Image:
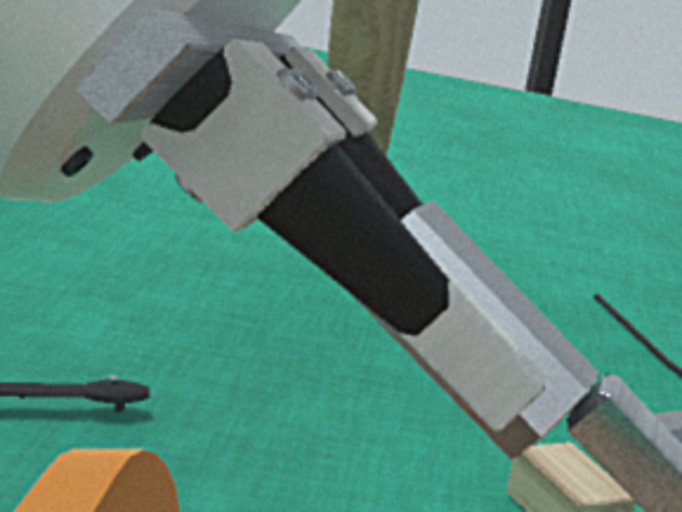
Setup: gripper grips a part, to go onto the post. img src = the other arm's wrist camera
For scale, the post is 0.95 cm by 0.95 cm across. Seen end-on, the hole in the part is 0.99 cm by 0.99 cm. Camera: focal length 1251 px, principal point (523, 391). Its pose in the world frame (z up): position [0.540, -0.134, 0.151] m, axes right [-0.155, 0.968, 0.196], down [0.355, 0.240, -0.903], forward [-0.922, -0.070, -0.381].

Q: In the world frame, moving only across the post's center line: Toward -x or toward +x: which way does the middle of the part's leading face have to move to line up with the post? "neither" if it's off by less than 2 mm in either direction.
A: -x
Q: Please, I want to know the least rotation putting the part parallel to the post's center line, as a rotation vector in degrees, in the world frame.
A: [-2, 3, 5]
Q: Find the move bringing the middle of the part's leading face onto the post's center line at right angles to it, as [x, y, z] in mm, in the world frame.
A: [-3.1, 2.8, 4.0]
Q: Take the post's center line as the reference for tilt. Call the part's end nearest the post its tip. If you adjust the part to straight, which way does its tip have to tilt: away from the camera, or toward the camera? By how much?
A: Away from the camera, 6.0 degrees
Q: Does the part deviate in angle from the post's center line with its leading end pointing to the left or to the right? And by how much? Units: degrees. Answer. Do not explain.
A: Right, 0.2°
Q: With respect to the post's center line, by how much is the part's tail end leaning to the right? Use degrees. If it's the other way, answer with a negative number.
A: -0.2
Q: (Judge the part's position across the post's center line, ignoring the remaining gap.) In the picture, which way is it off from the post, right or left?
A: left
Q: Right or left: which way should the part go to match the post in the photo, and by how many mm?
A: Right, 5.6 mm
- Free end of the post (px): (586, 396)
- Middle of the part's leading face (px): (556, 417)
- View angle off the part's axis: 85.0°
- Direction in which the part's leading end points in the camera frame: [0.69, 0.72, 0.05]
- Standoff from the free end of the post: 1.1 mm
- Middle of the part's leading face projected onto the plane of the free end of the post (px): (561, 422)
